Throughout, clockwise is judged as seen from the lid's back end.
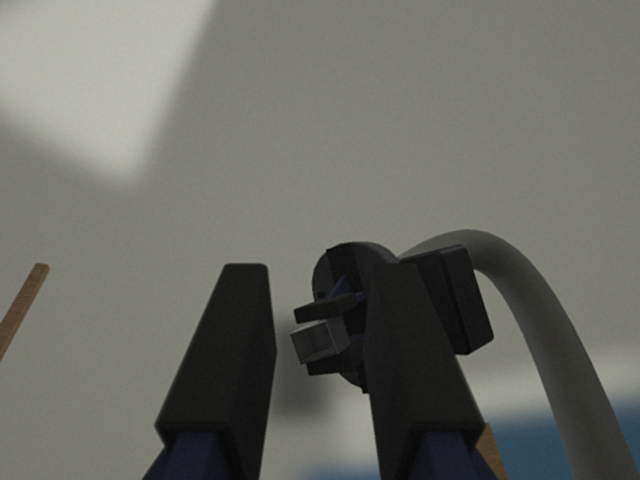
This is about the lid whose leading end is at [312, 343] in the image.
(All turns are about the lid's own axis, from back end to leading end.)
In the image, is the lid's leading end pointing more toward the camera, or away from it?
Toward
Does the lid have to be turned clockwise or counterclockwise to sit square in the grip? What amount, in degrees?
8° counterclockwise
